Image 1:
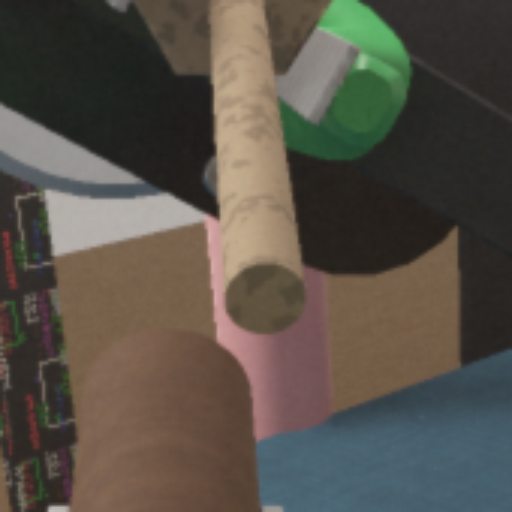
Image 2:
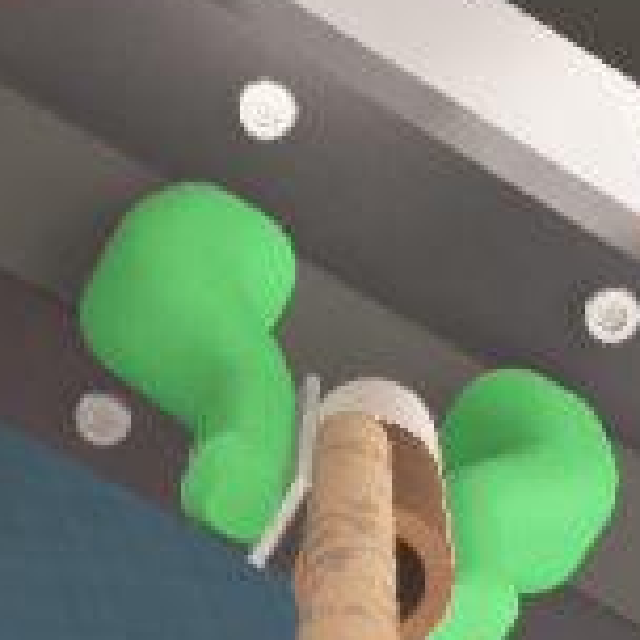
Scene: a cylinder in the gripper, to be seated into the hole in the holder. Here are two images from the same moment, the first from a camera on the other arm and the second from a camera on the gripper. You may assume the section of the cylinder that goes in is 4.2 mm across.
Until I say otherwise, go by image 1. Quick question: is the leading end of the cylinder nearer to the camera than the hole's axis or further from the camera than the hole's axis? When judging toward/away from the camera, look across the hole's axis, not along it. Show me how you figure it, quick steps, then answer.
Image 1: tip at (265, 299), hole at (167, 400)
Image 2: tip at (351, 447), hole at (373, 581)
Let g be the gap along the axis, d the offset away from image 1's camera, and s the offset to the right in image 1
s ≈ 5.4 mm
In image 1 it looks 5.3 mm out along the axis: 0.58 g - 0.82 d + 0.05 s = 5.3
In image 2 it looks -7.4 mm out along the axis: 0.35 g + 0.78 d - 0.52 s = -7.4
Solving: g = 0.2 mm, d = -6.0 mm
So: Nearer
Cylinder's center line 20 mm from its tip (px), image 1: (249, 136)
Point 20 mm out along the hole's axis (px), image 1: (169, 226)
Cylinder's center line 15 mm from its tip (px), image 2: (349, 538)
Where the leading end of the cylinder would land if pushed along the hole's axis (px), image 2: (351, 447)
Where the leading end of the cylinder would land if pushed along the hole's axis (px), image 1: (265, 301)
